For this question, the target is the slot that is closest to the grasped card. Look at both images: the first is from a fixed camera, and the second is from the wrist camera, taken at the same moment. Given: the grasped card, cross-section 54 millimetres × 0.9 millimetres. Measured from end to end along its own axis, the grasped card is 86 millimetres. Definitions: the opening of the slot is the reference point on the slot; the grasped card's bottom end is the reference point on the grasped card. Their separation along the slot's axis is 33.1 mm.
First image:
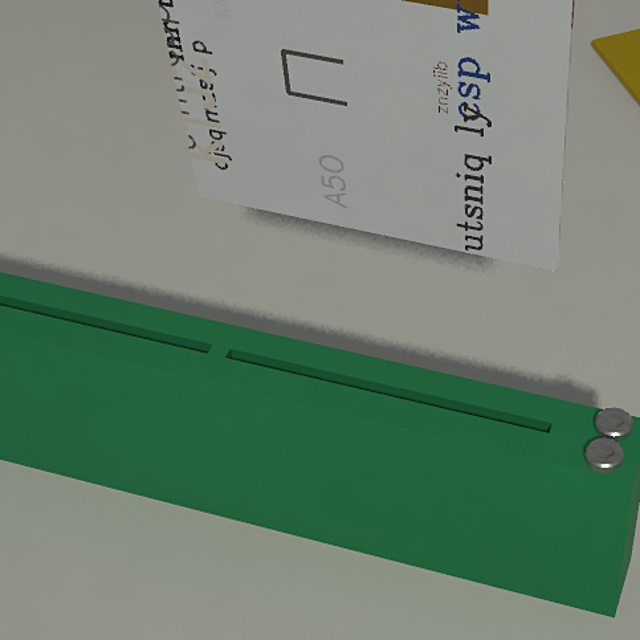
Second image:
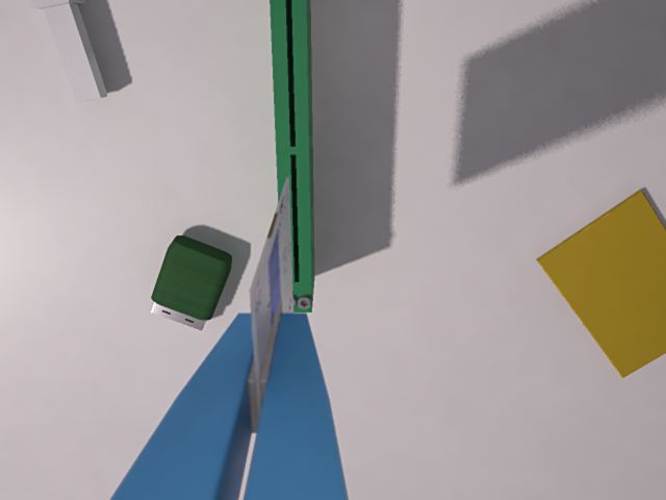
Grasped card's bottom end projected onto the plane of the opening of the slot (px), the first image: (386, 387)
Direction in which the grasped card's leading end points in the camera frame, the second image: [0.00, -0.38, 0.92]
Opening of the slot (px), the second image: (295, 221)
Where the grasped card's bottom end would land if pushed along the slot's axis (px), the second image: (296, 221)
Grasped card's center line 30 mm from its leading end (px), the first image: (359, 50)

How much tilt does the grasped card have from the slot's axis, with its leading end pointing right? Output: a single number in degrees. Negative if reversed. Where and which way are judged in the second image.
0

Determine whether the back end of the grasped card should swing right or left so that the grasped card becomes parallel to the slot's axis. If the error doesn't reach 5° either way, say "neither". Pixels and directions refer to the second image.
neither
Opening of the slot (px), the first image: (385, 389)
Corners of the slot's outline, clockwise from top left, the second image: (290, 155), (295, 155), (299, 281), (294, 281)

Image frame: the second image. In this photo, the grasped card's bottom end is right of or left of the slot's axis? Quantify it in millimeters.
Right, 0.5 mm

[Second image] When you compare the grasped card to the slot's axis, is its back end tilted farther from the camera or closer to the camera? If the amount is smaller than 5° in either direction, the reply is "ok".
ok
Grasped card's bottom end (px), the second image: (290, 251)
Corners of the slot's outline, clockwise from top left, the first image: (231, 348), (551, 422), (547, 432), (226, 357)
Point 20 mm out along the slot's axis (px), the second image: (291, 238)
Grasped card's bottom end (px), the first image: (374, 231)
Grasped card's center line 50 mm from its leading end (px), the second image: (276, 321)
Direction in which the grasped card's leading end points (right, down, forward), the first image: [-0.01, 0.66, 0.75]

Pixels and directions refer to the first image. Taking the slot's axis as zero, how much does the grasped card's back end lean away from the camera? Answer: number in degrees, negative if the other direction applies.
0
